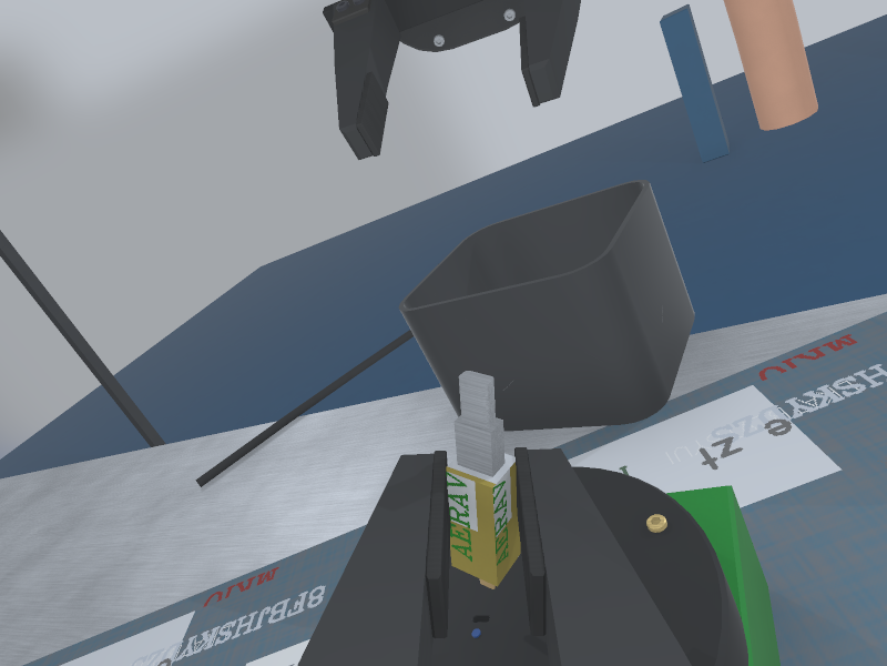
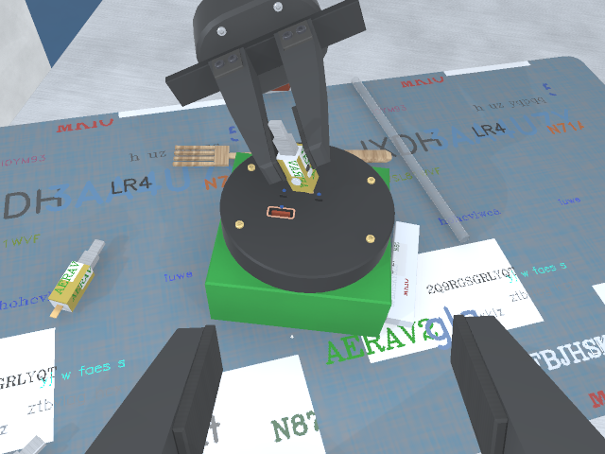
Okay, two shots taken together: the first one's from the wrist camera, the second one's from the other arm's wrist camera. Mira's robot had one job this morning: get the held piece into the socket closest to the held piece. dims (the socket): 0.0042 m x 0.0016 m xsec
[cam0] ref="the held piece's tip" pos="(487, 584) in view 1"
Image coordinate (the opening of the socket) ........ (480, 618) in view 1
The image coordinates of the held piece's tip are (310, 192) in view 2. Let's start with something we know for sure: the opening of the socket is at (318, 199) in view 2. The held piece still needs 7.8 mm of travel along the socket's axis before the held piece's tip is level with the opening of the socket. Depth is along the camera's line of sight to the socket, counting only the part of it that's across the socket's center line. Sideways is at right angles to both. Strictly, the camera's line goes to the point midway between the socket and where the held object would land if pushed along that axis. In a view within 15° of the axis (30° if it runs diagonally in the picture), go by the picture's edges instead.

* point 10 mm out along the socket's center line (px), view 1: (461, 587)
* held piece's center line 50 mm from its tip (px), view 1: (476, 386)
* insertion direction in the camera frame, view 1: [0.43, 0.83, 0.35]
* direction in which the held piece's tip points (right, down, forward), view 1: [0.07, 0.90, 0.43]
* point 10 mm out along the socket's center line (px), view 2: (320, 187)
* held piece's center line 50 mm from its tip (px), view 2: (276, 125)
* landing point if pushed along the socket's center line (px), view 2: (309, 202)
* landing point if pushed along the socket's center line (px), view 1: (502, 609)
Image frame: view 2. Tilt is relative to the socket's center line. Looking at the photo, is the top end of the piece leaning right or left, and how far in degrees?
Left, 21°
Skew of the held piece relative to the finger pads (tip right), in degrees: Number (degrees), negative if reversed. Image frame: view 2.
0
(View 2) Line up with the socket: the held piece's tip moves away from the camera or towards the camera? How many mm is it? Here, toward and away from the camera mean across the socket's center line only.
away, 2.3 mm
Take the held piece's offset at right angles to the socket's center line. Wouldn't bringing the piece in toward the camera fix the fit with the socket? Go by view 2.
No
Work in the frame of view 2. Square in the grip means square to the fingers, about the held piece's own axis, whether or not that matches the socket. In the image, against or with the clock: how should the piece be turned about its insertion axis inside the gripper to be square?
against the clock
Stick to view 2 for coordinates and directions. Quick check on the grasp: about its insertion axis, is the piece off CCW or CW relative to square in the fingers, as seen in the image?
CW
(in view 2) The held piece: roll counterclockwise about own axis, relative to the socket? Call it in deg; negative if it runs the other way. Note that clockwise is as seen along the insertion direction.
-15
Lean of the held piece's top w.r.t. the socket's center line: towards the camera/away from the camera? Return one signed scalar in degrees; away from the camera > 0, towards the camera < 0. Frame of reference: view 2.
-5
